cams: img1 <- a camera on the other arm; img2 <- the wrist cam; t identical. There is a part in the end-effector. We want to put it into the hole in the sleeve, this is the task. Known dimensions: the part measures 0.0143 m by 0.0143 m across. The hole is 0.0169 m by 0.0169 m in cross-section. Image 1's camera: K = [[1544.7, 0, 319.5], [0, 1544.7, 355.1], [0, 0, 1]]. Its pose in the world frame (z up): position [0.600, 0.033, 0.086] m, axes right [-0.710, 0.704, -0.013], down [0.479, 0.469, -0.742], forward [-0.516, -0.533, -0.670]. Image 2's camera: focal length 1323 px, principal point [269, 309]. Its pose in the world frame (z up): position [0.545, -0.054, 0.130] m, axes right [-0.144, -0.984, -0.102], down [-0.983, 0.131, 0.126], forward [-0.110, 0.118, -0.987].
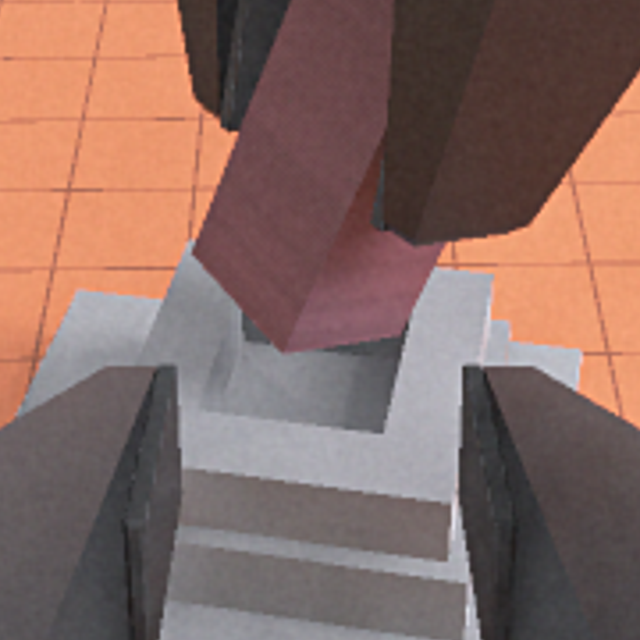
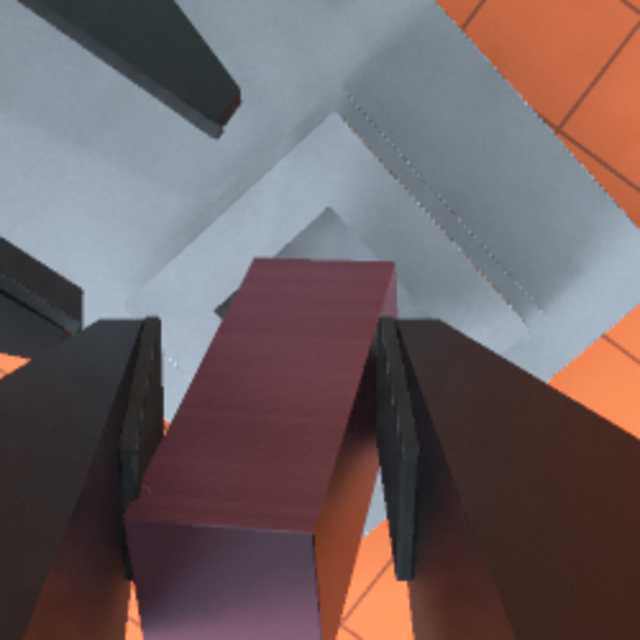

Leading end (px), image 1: [295, 295]
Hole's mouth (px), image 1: [307, 358]
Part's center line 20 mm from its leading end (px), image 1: [382, 104]
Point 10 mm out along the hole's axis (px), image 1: [305, 274]
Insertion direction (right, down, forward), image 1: [0.01, 0.74, 0.67]
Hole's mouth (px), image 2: [323, 317]
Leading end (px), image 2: [328, 321]
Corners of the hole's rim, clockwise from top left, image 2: [213, 310], [329, 205], [436, 324], [318, 426]
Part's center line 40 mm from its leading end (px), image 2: [232, 582]
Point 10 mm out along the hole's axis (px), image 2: [317, 330]
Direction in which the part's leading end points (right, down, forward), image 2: [0.22, -0.49, 0.85]
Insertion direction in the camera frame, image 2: [0.10, -0.13, 0.99]
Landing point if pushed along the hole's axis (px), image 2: [332, 312]
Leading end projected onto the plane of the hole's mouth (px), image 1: [297, 356]
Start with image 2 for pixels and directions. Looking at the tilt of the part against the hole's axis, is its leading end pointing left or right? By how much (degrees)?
Right, 7°
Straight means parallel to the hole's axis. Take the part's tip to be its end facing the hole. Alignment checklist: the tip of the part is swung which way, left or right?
right
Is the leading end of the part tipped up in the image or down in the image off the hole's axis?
Up
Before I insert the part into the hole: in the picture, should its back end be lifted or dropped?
Lifted
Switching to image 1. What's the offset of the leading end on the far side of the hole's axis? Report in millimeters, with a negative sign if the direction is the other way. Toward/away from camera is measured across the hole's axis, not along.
0
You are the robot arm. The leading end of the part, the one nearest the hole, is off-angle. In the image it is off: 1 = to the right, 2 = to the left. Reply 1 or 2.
2
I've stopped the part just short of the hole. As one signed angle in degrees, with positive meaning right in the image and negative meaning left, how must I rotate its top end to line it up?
-22°
